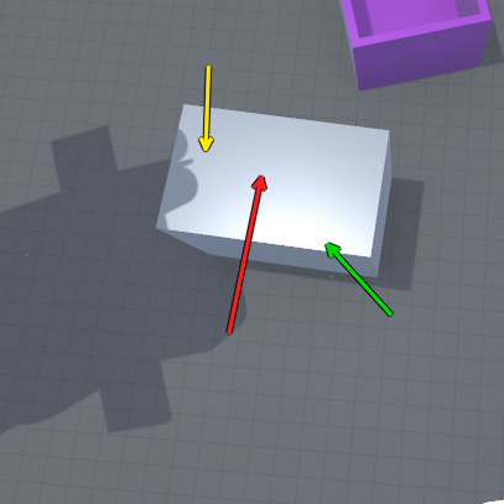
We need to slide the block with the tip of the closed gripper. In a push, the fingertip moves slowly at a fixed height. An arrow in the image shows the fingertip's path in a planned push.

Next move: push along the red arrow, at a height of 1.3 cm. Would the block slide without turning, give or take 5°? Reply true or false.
false
